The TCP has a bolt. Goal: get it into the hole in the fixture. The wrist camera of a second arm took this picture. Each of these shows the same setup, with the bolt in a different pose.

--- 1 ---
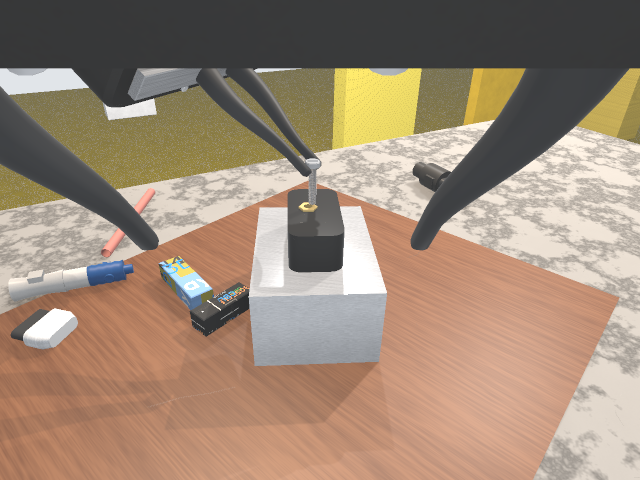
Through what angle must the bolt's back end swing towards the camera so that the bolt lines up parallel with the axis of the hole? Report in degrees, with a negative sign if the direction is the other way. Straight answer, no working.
0.0
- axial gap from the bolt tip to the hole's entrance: 1.3 mm

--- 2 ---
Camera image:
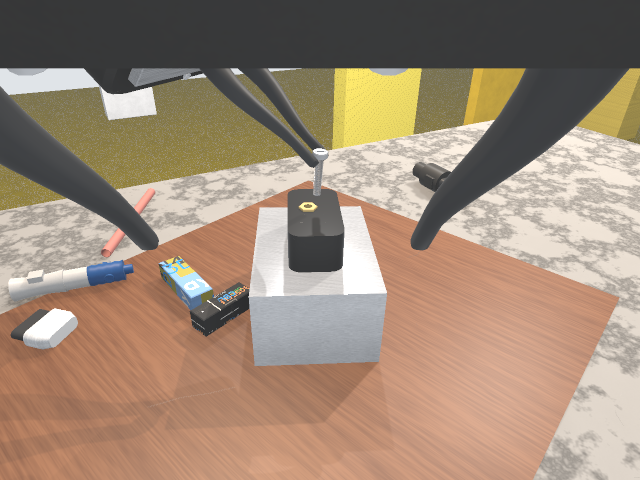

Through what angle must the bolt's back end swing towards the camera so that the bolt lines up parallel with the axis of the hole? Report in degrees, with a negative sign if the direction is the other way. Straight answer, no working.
-4.1
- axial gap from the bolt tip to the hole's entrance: 9.9 mm

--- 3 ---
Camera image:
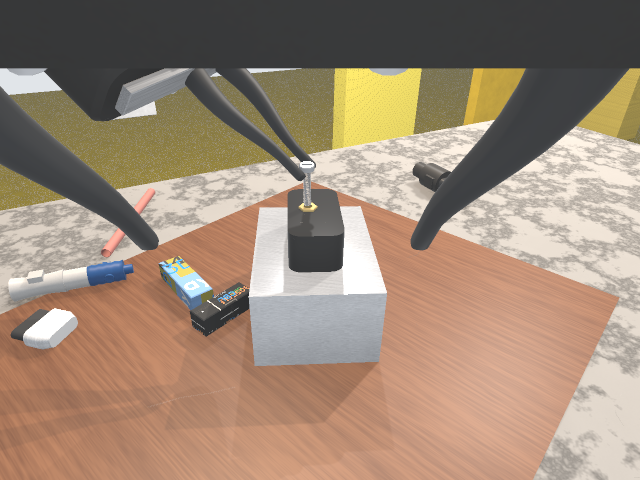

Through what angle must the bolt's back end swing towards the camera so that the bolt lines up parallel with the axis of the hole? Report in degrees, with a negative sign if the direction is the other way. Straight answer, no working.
-7.1
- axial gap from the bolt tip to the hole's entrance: 0.7 mm

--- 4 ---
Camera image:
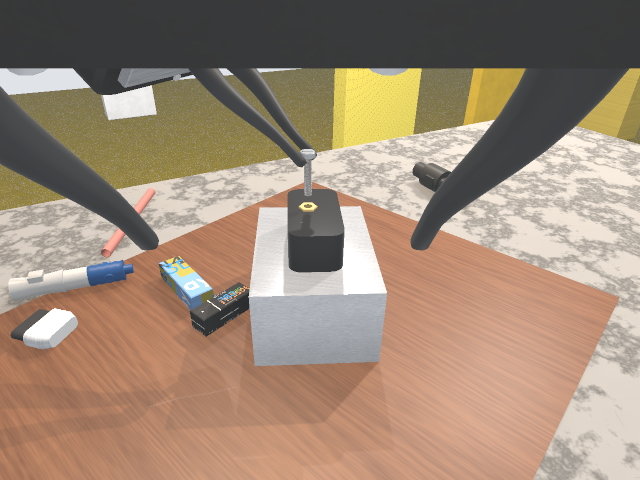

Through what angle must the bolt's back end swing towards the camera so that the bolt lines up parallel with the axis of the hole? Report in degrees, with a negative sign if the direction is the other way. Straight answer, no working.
-0.2
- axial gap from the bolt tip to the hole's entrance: 8.1 mm

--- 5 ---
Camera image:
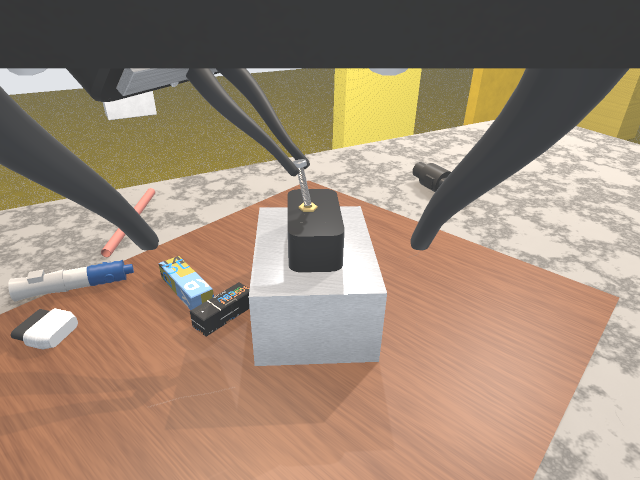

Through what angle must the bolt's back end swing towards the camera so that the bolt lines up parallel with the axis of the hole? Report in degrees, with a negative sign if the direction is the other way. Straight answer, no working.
8.4
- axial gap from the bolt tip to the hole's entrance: 1.0 mm

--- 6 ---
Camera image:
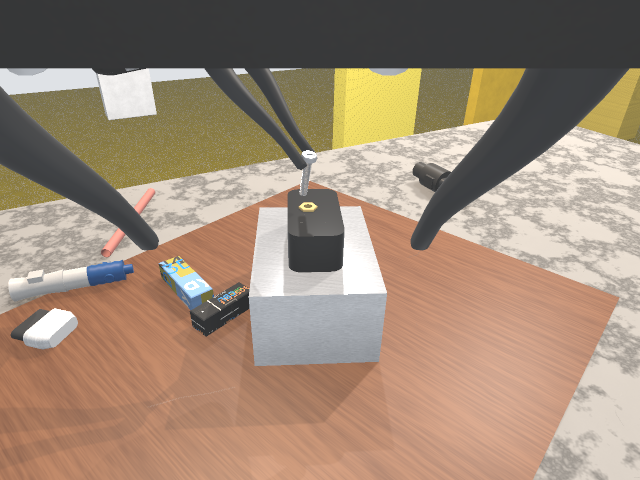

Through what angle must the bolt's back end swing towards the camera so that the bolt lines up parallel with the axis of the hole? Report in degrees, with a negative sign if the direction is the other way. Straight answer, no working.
-10.7
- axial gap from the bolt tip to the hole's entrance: 9.2 mm

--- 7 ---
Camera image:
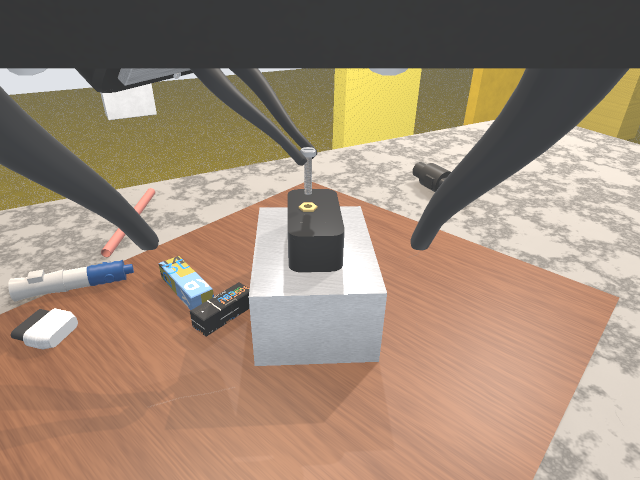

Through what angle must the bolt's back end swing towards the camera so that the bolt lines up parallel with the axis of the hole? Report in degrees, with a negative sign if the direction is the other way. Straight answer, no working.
0.0
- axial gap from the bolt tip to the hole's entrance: 9.1 mm
